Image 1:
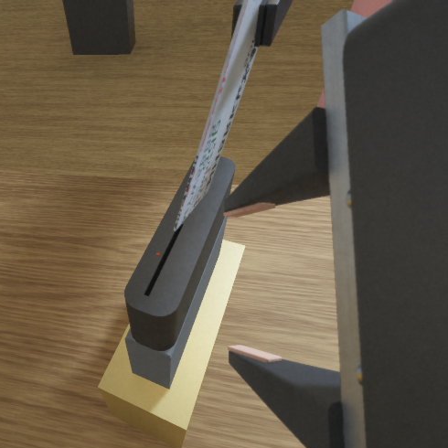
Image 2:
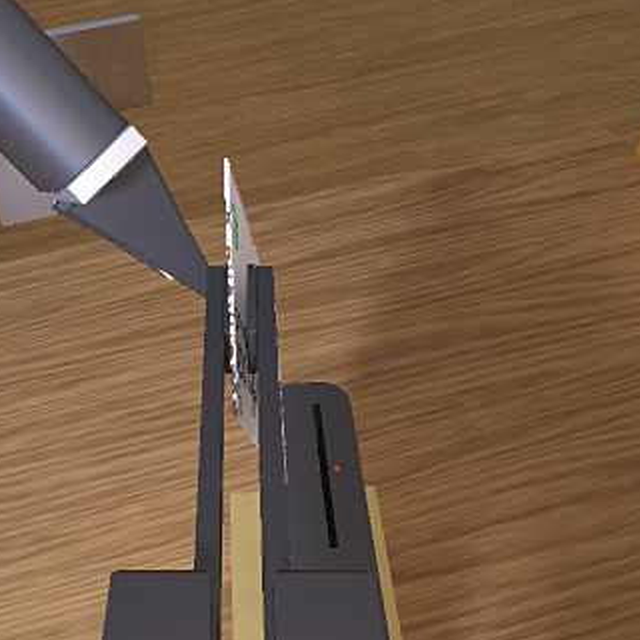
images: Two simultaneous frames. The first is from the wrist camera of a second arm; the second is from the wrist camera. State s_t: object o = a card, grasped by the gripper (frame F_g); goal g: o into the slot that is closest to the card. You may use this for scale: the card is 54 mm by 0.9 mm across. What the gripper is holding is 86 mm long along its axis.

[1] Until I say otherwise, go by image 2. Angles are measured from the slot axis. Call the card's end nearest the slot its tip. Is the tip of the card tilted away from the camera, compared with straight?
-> Yes

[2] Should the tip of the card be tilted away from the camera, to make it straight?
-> No

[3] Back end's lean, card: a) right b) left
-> b

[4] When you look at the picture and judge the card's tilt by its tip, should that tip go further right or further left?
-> The tip should go further left.

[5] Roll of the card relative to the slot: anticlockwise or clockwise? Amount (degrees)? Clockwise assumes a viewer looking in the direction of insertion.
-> 2 degrees clockwise
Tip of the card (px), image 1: (193, 208)
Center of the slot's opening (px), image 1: (165, 256)
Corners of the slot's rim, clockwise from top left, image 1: (179, 223), (183, 224), (148, 296), (144, 294)
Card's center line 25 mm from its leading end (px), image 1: (210, 155)
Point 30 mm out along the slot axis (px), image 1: (165, 221)
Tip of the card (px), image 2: (280, 391)
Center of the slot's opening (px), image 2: (324, 469)
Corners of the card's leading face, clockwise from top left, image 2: (273, 311), (276, 311), (286, 478), (283, 478)
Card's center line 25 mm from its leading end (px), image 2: (269, 367)
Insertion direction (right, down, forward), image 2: [0.07, 0.70, 0.71]
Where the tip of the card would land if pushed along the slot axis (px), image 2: (283, 470)
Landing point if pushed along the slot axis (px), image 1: (187, 264)

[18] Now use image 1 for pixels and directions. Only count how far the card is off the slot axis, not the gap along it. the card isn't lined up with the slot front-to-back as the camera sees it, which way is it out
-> forward, toward the camera

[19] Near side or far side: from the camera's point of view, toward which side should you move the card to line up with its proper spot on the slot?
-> Far side

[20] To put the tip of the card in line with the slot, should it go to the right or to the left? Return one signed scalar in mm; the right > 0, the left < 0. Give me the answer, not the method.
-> -13.1

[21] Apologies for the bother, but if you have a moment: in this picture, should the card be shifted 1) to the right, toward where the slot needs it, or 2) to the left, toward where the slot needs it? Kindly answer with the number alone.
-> 2
